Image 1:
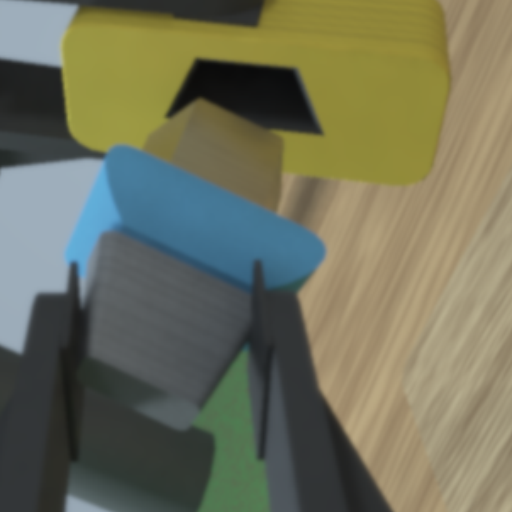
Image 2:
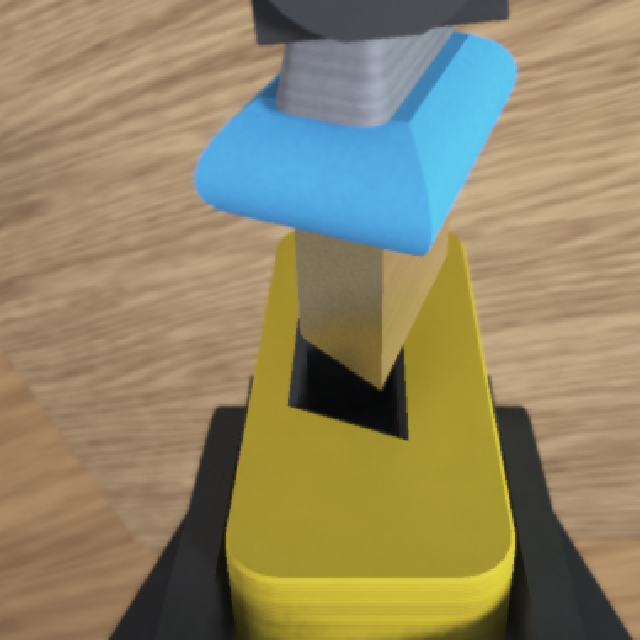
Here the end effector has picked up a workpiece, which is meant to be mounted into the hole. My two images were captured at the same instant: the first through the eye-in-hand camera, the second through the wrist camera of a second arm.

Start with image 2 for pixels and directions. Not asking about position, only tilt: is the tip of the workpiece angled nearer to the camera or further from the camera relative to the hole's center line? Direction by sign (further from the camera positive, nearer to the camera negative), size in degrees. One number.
5.4
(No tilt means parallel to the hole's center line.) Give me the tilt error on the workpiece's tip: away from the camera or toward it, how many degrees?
Away from the camera, 5.4°
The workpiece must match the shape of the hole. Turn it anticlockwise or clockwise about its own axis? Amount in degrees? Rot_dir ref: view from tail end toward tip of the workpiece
anticlockwise, 20.4 deg
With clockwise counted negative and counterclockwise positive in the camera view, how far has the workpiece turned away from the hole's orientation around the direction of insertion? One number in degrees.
-20.4°
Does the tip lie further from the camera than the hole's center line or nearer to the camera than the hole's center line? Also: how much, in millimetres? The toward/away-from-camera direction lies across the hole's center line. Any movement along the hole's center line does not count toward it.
nearer, 1.5 mm
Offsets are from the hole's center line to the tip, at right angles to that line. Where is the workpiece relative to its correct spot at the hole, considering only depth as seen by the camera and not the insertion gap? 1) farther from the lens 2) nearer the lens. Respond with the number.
2
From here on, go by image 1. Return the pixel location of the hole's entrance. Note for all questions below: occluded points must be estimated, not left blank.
x=244, y=95
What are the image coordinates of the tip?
x=228, y=139
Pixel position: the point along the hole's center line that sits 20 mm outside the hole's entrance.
x=229, y=170
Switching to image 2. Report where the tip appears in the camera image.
x=371, y=309
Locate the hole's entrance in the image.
x=348, y=359
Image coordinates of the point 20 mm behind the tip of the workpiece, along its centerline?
x=371, y=173
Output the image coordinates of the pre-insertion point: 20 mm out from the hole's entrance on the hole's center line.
x=346, y=227
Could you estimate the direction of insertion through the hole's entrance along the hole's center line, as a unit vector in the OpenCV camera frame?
[0.00, 0.87, 0.49]
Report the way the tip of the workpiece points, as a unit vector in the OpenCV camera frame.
[0.00, 0.82, 0.57]
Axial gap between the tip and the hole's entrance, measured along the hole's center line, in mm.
9.0 mm
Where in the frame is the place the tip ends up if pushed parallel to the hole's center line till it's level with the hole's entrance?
x=371, y=366
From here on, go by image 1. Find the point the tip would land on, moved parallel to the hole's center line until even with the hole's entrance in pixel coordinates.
x=235, y=107
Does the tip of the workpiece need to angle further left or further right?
Further left
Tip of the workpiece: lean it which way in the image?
Left
